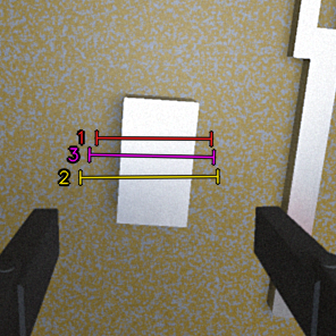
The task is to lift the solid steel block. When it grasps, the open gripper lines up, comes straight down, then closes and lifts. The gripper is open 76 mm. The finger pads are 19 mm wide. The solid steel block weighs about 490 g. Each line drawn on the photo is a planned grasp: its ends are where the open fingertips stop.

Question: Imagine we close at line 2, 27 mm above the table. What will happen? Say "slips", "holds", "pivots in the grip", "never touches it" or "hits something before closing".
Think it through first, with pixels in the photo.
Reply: Open fingertips: (80, 177) and (217, 176)
Way in: clear.
Between the pads: nothing. They close 5 mm short of it.
Answer: never touches it
